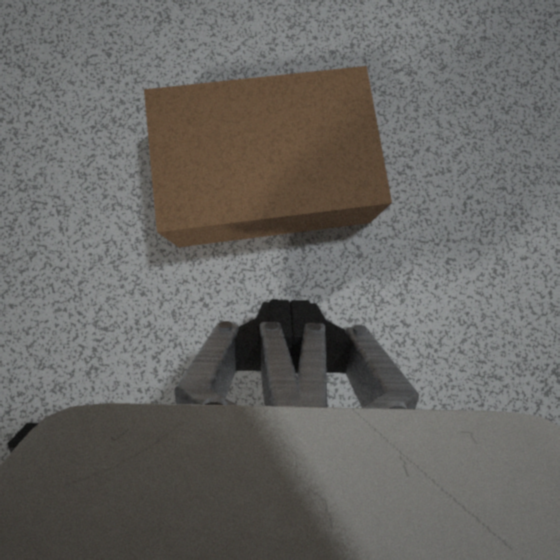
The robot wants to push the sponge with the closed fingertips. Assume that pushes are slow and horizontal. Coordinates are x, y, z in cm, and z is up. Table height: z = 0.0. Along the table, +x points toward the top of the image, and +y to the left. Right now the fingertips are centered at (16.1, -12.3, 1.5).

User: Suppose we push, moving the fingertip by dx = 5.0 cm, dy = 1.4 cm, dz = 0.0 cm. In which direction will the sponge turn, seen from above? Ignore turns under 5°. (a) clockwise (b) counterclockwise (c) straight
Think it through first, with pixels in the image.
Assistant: The push goes from (289, 316) to (255, 199).
In the image, it goes mostly up.
The center of mass is at (267, 162).
The push's line passes left of the center of mass.
Pushing up, left of the center of mass, turns it clockwise.
Answer: a

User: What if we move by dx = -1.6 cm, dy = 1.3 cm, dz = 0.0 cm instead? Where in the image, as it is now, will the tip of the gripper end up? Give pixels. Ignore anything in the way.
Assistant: (257, 355)

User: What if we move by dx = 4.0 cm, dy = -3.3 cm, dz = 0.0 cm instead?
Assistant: (364, 223)

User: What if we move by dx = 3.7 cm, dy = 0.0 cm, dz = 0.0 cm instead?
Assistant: (288, 228)

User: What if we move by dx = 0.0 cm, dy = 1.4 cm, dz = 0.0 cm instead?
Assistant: (254, 316)
